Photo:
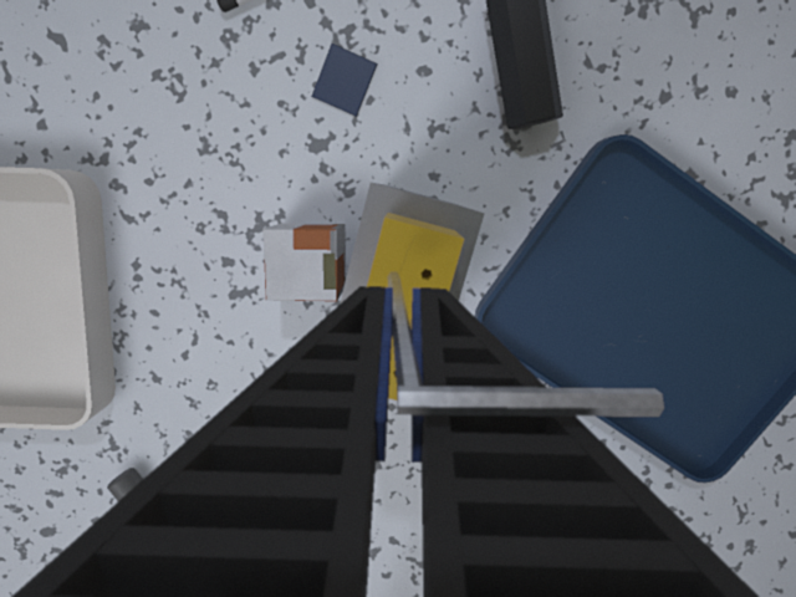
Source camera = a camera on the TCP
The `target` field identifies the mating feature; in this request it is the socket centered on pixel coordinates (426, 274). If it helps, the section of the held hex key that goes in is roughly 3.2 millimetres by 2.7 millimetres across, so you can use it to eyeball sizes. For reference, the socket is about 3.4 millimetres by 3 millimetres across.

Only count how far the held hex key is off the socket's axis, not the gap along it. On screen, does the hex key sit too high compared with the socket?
Yes
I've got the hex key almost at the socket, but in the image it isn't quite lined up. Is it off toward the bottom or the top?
top
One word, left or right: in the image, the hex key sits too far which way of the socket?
left
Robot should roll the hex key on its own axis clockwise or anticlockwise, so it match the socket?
clockwise
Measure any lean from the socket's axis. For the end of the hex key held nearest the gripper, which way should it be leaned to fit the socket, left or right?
left
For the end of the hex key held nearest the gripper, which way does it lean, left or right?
right
